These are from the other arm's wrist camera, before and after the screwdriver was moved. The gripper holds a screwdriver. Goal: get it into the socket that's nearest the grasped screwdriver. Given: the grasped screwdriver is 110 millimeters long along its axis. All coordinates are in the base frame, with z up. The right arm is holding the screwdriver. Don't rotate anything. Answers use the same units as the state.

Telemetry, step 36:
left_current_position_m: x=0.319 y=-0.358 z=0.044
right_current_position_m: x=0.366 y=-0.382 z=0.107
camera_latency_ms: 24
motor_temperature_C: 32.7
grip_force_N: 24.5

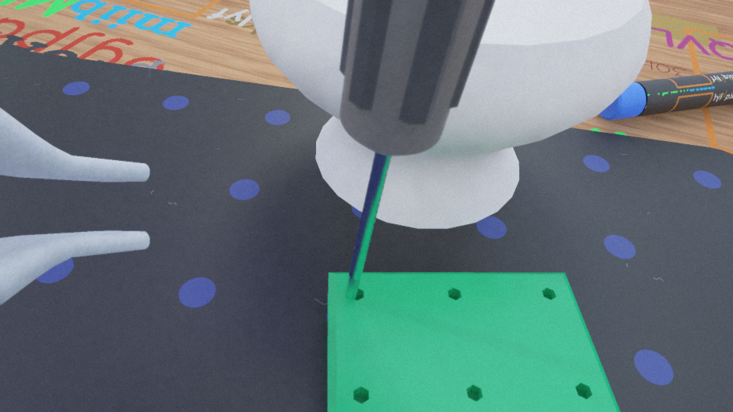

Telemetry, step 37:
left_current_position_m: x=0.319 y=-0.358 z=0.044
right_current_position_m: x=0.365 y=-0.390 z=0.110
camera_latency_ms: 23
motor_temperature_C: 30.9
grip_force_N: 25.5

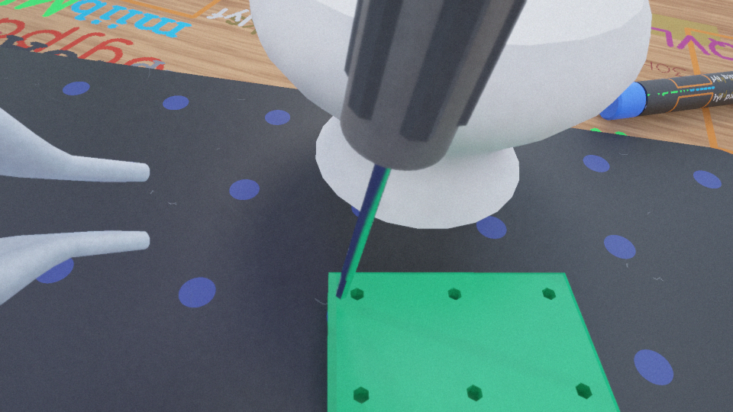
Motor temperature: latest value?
30.9 C
